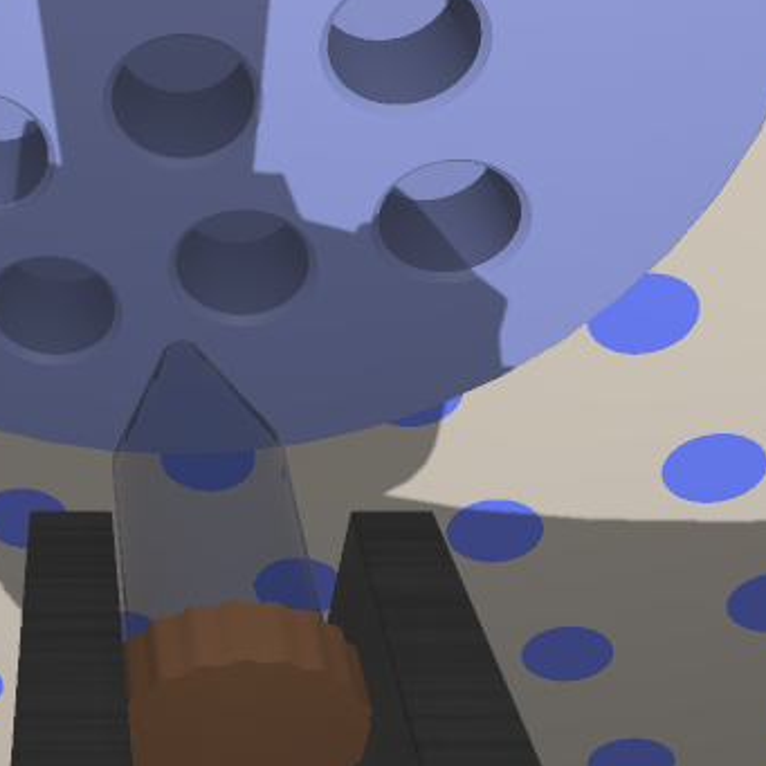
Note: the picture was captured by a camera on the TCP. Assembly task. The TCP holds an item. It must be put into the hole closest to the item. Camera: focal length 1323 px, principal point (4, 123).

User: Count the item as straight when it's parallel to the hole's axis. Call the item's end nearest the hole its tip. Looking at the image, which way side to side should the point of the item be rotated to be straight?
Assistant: Right
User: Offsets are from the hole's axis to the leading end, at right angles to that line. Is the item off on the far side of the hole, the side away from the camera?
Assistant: Yes
